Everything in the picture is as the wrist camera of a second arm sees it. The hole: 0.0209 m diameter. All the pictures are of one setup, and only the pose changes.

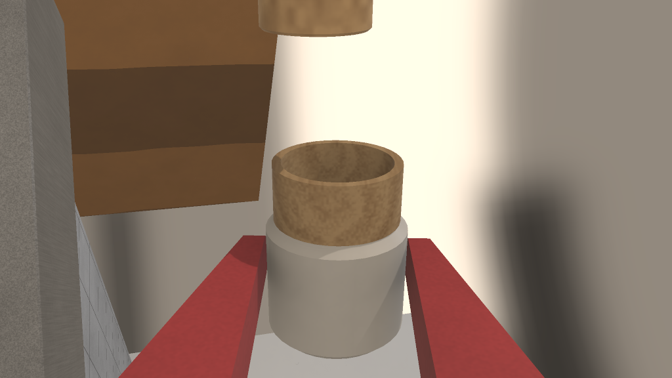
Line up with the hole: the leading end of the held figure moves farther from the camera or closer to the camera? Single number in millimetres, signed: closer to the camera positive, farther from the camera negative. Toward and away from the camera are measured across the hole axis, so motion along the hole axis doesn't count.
-0.1

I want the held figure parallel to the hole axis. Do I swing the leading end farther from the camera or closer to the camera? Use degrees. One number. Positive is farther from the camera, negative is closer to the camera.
0

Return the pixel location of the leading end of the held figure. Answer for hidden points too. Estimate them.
[315, 28]

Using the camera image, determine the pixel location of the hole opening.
[337, 160]

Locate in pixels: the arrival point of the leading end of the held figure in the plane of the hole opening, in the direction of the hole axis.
[315, 160]

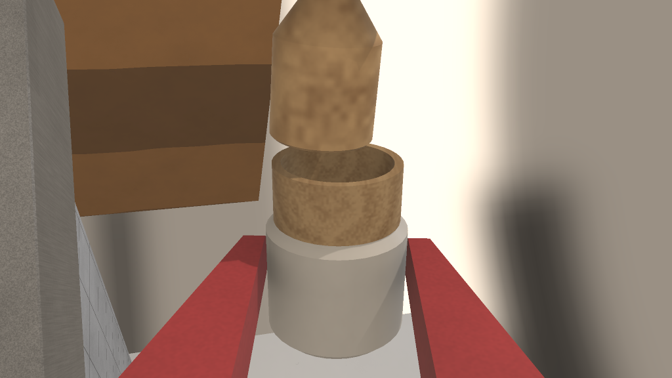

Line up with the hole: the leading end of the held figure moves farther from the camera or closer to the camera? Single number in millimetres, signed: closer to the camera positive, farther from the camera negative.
2.1

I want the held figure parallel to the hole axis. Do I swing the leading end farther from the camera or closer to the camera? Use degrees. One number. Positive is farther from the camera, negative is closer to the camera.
0

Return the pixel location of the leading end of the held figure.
[320, 135]

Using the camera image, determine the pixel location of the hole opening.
[337, 160]

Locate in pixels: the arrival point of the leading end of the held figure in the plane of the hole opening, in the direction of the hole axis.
[320, 156]

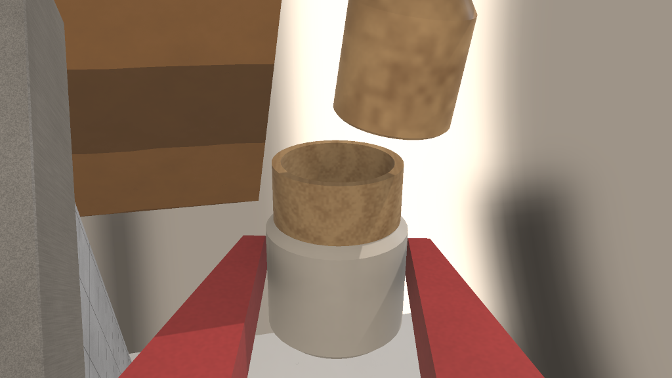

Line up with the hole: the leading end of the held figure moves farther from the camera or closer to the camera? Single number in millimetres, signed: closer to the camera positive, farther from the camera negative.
-9.7

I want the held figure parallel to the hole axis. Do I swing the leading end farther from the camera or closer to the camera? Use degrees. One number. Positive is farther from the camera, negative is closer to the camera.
-5

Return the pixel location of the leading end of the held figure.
[391, 116]

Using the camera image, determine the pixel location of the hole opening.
[337, 160]

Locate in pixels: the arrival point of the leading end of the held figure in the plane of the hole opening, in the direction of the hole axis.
[387, 182]

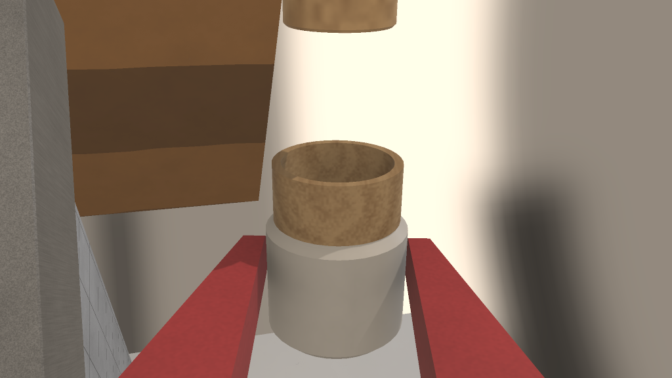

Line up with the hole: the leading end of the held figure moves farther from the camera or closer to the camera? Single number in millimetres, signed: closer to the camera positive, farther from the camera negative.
0.0

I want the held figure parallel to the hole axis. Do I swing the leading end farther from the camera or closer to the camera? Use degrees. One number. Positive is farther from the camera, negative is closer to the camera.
0

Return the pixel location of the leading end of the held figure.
[339, 24]

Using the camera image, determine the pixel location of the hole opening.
[337, 160]

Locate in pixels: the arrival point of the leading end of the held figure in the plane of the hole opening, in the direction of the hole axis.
[337, 160]

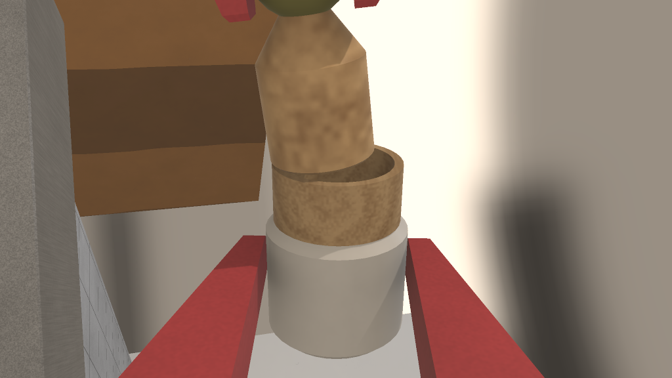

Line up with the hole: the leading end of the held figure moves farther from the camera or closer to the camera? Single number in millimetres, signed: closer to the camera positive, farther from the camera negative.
-0.2

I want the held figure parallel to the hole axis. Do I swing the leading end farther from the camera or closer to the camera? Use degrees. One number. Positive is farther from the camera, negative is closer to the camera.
-2

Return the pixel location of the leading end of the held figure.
[322, 154]

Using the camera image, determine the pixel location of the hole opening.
[337, 160]

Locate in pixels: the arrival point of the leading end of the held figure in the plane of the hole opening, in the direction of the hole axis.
[322, 161]

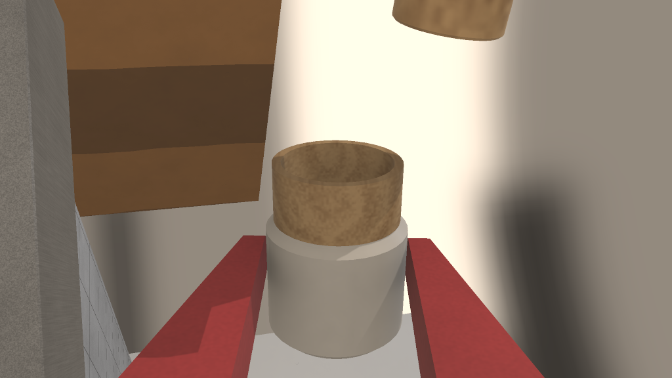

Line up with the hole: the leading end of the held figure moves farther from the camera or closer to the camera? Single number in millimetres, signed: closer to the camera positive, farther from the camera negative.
2.2

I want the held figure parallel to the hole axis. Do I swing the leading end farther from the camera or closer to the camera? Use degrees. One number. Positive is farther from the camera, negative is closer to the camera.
-3

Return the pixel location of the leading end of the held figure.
[446, 26]

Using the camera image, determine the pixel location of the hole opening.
[337, 160]

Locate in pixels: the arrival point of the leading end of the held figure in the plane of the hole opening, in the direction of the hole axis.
[435, 161]

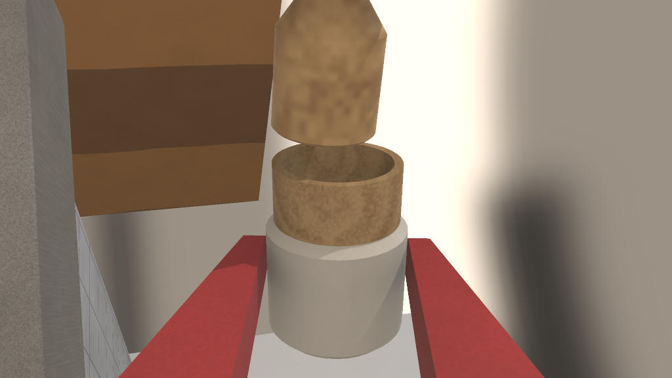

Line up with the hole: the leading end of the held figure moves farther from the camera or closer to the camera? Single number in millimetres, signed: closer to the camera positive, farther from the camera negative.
1.2

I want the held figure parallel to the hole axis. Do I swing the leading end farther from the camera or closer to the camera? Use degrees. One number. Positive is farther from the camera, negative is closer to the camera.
-3

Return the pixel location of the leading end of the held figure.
[323, 128]

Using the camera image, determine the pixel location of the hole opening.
[337, 160]

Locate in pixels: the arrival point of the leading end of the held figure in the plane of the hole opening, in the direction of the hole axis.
[323, 158]

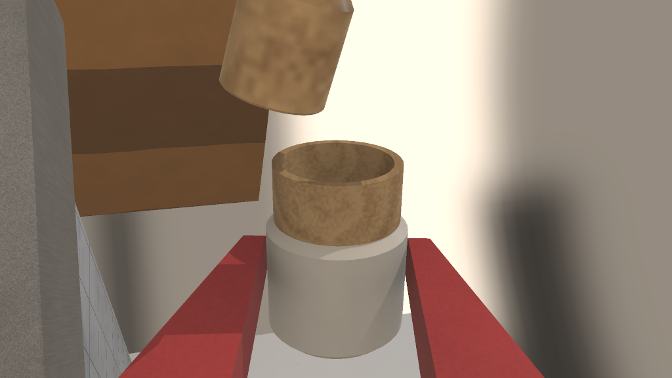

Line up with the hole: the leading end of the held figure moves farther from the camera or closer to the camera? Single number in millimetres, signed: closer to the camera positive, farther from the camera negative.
0.6

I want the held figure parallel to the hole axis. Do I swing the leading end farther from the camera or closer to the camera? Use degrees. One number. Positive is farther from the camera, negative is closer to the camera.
-2

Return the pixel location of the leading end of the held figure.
[272, 94]

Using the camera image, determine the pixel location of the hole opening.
[337, 160]

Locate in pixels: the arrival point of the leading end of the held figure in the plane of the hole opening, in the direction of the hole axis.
[274, 160]
